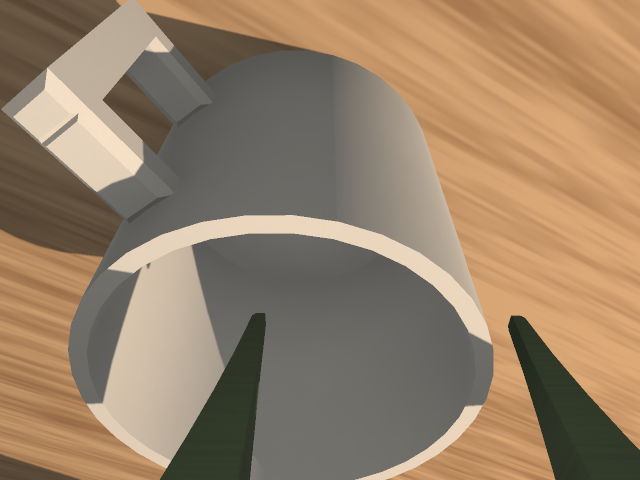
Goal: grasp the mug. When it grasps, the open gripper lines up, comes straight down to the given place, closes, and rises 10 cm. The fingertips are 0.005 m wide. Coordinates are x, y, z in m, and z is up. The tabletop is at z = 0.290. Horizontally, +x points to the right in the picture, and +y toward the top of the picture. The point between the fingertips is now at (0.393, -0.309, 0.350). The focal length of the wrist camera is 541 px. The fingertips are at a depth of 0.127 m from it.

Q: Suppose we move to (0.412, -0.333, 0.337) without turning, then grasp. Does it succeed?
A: Yes.
